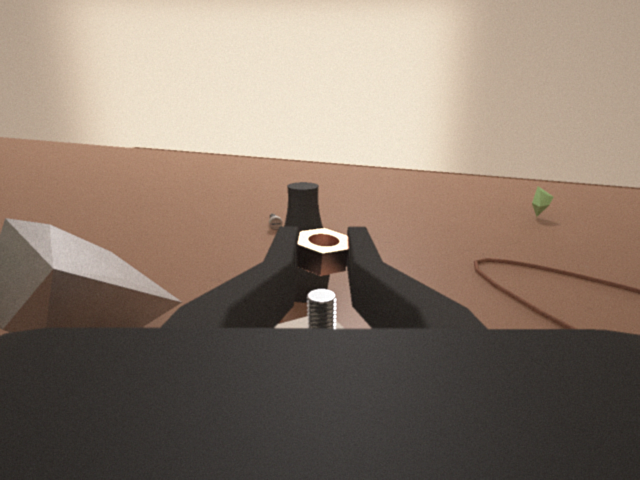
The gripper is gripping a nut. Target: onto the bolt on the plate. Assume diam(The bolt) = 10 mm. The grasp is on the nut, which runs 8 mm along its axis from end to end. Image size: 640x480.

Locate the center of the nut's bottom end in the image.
(321, 262)
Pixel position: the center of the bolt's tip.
(321, 295)
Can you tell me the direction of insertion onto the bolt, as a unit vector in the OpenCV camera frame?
[0.00, 0.94, 0.34]
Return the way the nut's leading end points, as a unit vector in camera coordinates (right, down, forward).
[-0.08, 0.90, 0.42]
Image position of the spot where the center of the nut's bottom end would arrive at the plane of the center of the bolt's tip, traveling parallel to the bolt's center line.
(321, 296)
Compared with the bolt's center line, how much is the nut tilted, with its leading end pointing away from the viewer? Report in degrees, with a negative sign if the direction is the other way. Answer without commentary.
5
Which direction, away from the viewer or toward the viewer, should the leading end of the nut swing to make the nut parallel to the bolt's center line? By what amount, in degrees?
5° toward
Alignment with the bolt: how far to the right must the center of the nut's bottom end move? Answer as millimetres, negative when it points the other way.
0.0
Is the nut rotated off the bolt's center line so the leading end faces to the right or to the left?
Left
